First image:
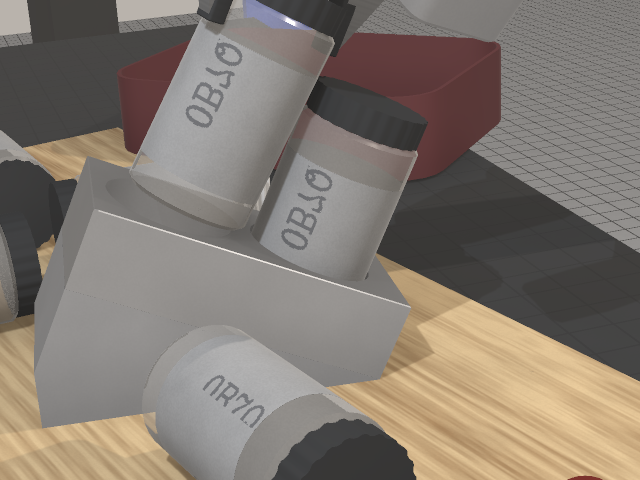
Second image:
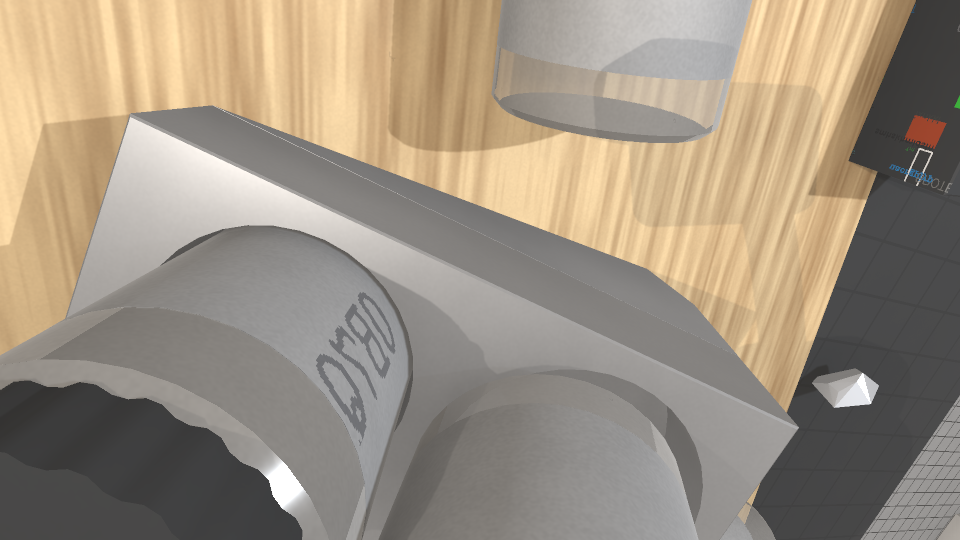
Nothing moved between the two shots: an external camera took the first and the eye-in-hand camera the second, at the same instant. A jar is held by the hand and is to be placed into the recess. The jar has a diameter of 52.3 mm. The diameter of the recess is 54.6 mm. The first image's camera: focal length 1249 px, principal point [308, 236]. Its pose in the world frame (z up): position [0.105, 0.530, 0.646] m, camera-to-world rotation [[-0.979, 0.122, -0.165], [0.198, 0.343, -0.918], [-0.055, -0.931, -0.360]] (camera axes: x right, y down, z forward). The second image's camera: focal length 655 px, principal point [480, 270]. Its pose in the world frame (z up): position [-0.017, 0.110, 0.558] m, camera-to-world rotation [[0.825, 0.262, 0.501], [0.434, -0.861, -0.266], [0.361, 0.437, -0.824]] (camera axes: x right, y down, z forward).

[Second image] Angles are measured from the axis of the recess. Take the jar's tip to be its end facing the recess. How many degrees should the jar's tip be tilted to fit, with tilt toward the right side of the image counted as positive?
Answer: -6°

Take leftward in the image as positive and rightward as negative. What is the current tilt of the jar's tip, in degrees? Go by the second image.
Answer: -6°

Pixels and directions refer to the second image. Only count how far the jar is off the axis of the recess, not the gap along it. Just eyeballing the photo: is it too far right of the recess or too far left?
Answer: It's too far left.

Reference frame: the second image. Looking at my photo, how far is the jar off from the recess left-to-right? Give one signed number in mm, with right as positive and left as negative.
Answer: -4 mm

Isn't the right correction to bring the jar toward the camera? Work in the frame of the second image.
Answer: No

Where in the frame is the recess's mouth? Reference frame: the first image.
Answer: [169, 206]

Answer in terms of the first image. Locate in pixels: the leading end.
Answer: [185, 202]

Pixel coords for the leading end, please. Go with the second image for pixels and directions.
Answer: [543, 492]

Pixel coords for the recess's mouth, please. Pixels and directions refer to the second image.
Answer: [565, 493]

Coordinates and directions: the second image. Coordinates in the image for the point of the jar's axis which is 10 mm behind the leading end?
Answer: [541, 526]

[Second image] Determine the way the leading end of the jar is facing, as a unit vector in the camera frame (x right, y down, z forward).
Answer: [0.13, -0.28, 0.95]

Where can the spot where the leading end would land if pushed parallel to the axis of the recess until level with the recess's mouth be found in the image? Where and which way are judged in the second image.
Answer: [542, 480]

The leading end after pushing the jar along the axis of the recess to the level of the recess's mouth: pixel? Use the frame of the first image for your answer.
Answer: [182, 211]
